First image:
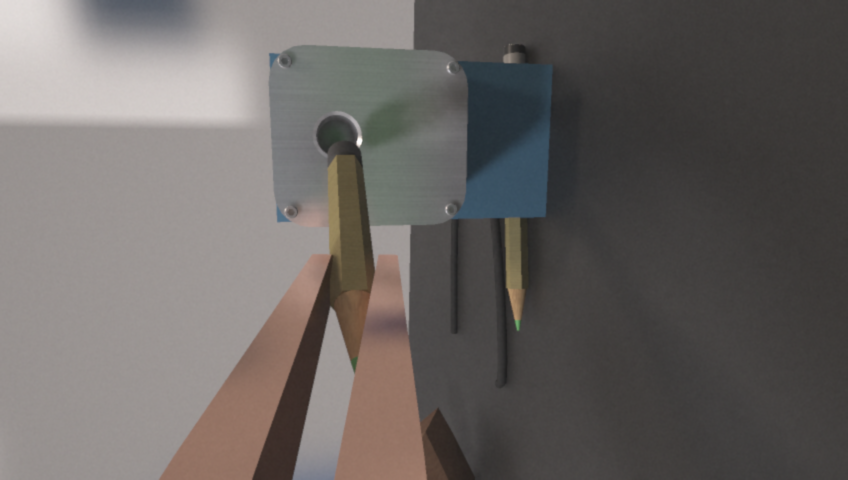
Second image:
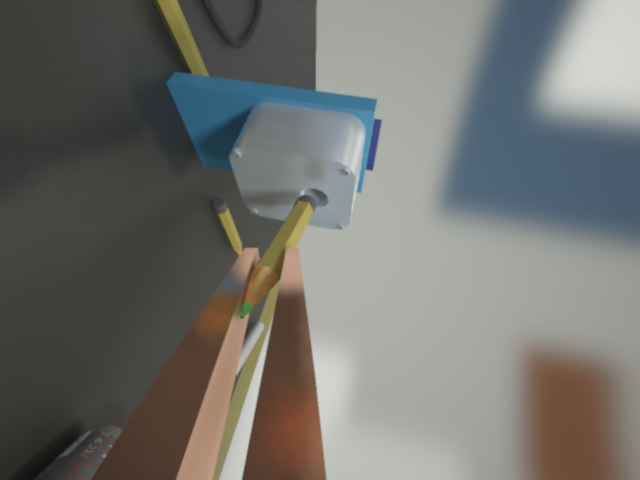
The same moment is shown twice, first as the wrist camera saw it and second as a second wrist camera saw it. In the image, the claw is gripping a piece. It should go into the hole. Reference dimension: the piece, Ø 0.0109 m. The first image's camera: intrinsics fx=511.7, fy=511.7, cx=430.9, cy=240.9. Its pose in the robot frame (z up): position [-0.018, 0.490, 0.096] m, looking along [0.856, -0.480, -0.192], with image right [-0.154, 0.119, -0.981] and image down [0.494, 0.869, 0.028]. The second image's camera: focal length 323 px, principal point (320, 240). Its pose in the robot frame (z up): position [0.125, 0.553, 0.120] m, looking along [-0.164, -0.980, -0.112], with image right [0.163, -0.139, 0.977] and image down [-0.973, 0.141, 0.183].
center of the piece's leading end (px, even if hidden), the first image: (344, 154)
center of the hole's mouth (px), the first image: (337, 136)
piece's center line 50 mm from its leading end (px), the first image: (351, 254)
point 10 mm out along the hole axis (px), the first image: (337, 135)
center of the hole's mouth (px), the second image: (314, 198)
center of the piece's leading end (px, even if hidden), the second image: (306, 203)
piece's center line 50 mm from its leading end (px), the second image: (279, 251)
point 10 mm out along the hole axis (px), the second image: (310, 212)
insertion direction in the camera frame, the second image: [0.21, -0.84, 0.50]
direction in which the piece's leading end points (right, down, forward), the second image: [0.19, -0.48, 0.86]
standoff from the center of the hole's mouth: 9 mm
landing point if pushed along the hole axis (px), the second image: (310, 190)
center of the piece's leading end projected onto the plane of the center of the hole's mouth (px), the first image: (343, 153)
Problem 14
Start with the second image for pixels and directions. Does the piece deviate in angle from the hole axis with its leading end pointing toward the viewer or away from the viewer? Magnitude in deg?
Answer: away, 28.8°
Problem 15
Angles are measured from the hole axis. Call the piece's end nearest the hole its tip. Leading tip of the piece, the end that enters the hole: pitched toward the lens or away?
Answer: Away
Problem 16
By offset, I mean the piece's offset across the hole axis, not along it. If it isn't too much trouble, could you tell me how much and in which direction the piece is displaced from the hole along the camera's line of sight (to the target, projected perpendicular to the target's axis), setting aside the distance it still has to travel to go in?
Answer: 5 mm toward the camera
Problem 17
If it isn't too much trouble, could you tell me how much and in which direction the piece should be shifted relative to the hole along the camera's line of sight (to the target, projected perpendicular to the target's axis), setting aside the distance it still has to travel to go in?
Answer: 5 mm away from the camera
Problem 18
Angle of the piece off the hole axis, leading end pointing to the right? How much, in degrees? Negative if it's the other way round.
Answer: 5.5
